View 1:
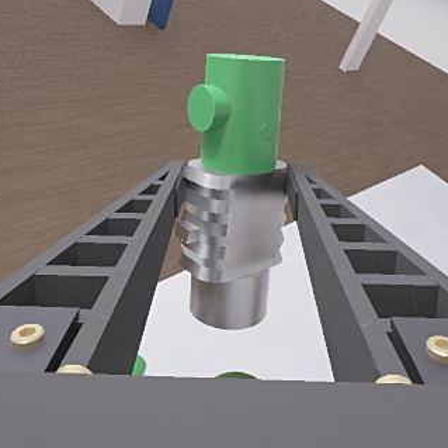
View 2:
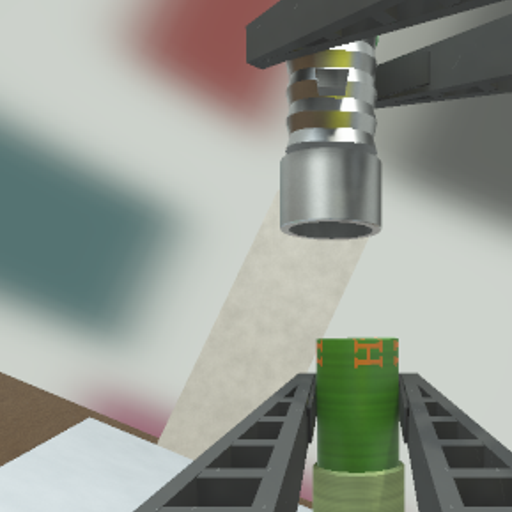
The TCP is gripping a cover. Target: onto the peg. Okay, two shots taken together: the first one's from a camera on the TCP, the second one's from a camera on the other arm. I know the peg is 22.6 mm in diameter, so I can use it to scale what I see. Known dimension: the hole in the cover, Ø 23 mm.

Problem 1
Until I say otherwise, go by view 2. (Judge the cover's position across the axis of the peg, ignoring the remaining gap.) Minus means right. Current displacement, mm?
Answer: 6.9 mm
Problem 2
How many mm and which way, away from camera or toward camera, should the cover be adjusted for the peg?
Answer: 1.0 mm toward the camera.
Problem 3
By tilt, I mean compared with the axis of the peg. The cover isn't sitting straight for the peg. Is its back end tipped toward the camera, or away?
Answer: Away
